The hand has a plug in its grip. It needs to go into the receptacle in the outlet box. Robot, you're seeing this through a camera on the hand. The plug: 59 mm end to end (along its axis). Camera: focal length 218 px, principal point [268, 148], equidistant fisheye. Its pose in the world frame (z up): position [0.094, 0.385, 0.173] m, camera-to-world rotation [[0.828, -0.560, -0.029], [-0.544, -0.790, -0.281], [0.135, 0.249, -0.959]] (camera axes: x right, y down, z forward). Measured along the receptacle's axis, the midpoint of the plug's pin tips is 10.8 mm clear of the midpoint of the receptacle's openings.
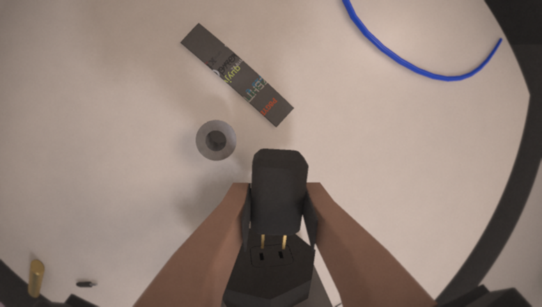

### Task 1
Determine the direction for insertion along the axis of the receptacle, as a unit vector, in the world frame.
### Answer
[-0.55, -0.84, 0.00]
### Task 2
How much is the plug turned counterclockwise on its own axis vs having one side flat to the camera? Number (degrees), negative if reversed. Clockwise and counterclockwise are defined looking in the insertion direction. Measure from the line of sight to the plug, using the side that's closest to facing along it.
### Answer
+4
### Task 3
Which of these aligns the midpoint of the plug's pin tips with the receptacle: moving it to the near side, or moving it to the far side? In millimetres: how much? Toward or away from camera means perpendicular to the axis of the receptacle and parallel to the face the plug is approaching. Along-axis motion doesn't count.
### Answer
Far side, 3.3 mm
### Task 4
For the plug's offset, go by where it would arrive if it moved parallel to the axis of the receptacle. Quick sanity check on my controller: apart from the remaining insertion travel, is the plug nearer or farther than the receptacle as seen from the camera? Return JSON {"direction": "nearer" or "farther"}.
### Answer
{"direction": "nearer"}
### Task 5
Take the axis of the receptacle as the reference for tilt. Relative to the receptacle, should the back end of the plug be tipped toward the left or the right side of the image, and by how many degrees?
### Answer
Toward the left side, 3 degrees
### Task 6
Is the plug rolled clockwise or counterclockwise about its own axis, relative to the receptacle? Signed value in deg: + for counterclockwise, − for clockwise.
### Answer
-8
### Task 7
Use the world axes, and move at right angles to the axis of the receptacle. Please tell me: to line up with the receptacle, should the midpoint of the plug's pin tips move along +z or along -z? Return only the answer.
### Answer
-z
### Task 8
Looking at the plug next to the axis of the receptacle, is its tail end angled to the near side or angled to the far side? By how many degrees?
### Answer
Far side, 1 deg
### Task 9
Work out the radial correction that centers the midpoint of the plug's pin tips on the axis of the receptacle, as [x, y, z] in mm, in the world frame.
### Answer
[-0.4, 0.2, -3.4]
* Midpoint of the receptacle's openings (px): [271, 255]
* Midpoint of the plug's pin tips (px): [272, 246]
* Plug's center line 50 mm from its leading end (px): [279, 170]
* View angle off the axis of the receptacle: 48 deg
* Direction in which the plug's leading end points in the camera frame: [-0.06, 0.97, 0.24]
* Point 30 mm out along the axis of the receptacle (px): [271, 217]
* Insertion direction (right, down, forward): [0.00, 0.97, 0.25]
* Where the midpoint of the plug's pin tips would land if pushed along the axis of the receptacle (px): [272, 258]
